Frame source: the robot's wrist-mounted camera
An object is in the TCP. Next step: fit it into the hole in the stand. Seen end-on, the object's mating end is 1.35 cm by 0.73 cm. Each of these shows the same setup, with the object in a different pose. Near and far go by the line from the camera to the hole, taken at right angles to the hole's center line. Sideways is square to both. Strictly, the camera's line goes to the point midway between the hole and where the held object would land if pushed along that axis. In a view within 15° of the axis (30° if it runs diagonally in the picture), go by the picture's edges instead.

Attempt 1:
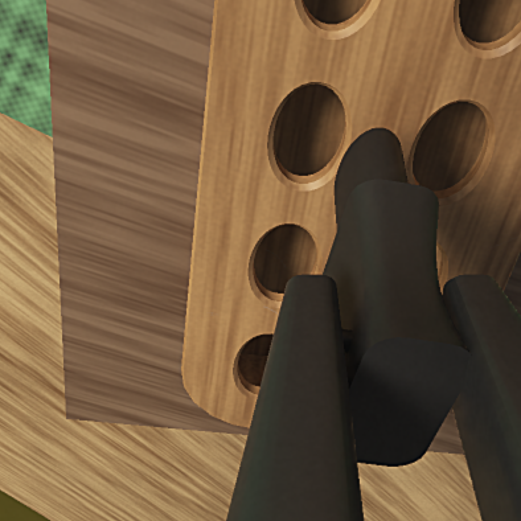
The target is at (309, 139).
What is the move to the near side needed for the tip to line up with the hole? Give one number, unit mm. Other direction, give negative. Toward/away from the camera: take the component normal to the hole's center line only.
-2
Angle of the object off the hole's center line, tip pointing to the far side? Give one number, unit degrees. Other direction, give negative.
-1.2
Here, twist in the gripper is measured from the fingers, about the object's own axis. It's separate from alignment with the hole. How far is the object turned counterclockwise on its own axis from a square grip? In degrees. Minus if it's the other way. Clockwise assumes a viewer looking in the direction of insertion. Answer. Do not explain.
-11.2
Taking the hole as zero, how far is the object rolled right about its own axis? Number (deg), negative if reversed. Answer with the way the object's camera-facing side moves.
+4.1
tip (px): (367, 172)
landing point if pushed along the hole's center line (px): (361, 123)

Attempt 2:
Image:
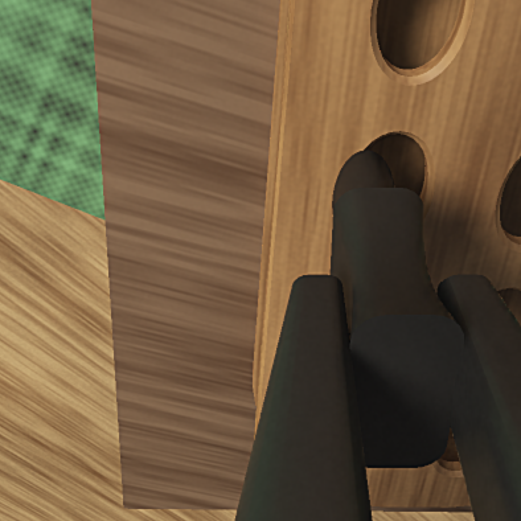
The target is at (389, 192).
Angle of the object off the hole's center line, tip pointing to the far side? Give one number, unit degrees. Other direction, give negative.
+4.1
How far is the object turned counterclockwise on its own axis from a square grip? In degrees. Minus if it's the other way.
0.0
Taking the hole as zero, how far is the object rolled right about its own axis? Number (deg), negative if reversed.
-3.5
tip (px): (362, 198)
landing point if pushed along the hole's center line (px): (361, 195)

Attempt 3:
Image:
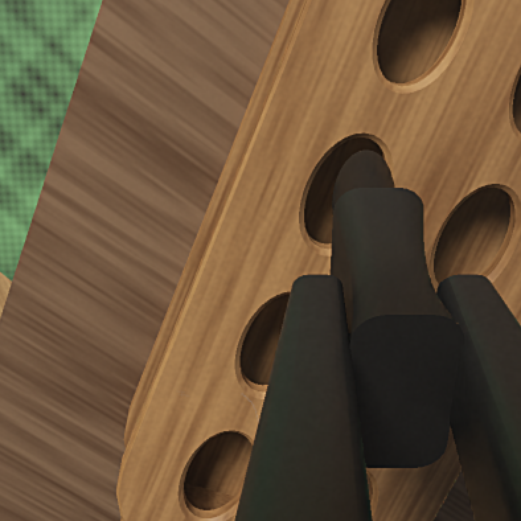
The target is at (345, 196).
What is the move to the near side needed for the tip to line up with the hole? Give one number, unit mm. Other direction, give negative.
-1
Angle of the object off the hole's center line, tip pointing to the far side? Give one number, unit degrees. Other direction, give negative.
-8.3
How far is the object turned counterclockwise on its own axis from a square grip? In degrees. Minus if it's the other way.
0.0
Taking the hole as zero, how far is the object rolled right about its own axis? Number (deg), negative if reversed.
-22.2
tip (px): (362, 198)
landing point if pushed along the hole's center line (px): (355, 185)
